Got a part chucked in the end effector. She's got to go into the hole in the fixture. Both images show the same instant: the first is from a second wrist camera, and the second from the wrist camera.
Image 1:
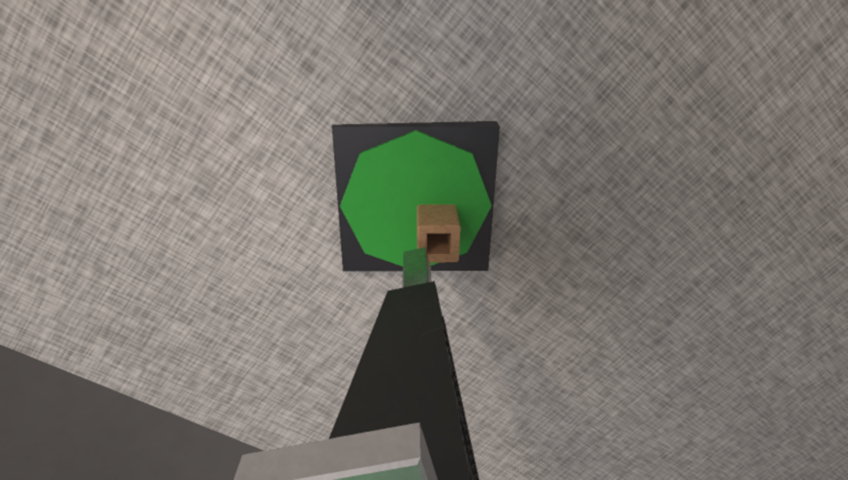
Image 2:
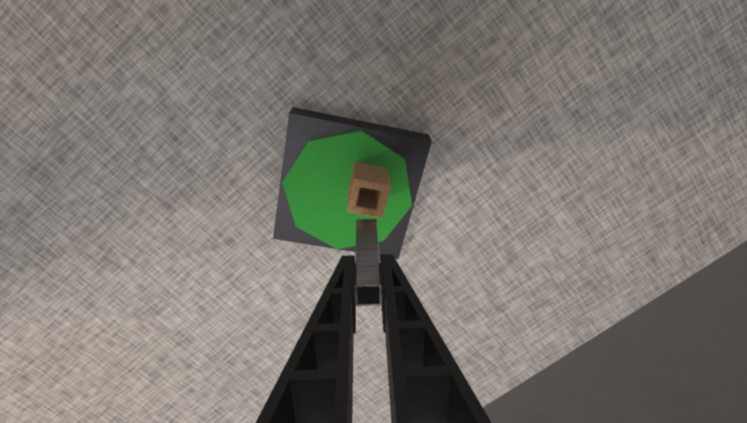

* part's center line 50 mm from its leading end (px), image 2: (368, 292)
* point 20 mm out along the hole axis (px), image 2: (369, 217)
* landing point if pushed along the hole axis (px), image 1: (416, 246)
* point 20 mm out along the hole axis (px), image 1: (441, 267)
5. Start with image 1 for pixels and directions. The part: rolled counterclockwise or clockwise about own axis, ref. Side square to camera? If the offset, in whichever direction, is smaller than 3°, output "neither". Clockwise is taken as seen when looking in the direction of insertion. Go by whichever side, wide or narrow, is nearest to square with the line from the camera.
counterclockwise
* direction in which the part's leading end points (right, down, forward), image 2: [-0.03, -0.46, 0.89]
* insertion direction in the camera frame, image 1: [-0.03, -0.46, 0.89]
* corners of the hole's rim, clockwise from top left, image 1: (427, 234), (450, 234), (450, 254), (426, 254)
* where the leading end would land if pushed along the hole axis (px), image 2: (366, 216)
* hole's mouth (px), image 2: (368, 199)
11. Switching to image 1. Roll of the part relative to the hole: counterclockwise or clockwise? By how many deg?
counterclockwise, 13.0°
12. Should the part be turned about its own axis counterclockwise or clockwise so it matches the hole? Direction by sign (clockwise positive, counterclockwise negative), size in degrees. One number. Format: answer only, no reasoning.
13.0
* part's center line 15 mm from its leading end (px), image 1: (417, 277)
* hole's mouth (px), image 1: (438, 244)
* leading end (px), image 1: (417, 259)
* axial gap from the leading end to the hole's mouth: 12 mm
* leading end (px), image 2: (366, 228)
